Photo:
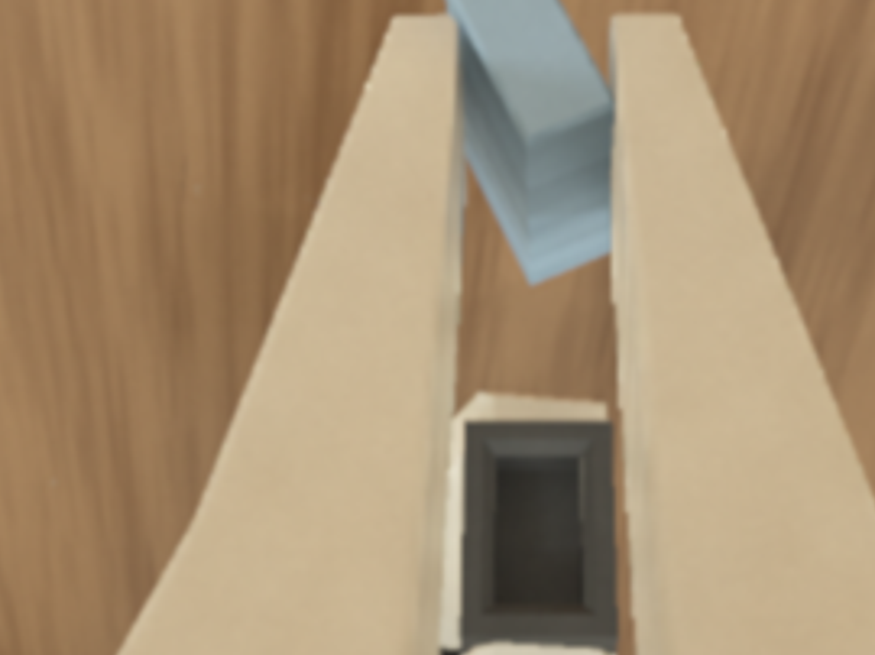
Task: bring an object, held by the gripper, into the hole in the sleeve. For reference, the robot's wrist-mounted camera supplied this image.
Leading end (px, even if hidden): (534, 198)
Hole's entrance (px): (538, 524)
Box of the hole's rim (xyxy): [493, 451, 583, 601]
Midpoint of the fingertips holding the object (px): (536, 96)
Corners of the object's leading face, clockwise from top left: (467, 147), (535, 120), (604, 250), (533, 281)
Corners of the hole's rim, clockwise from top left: (495, 451), (581, 451), (583, 601), (493, 601)
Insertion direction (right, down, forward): [0.01, 0.54, 0.84]
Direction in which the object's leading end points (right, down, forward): [0.02, 0.54, 0.84]
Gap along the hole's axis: 68.9 mm
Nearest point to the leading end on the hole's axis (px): (538, 263)
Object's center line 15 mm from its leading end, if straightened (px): (533, 106)
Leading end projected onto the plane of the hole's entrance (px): (535, 474)
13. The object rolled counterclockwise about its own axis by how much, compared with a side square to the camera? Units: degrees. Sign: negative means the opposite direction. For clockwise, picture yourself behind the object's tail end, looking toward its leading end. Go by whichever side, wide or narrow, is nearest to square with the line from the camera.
23
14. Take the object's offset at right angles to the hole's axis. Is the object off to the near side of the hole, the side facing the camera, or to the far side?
far
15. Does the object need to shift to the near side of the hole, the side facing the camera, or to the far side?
near
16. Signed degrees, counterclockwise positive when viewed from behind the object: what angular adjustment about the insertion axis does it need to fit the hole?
-25
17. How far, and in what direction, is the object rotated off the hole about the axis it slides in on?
25 degrees counterclockwise
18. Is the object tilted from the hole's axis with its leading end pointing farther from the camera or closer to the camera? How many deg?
0°
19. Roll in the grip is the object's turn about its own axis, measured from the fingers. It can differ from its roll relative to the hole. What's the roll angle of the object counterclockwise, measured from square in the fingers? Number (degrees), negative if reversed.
25
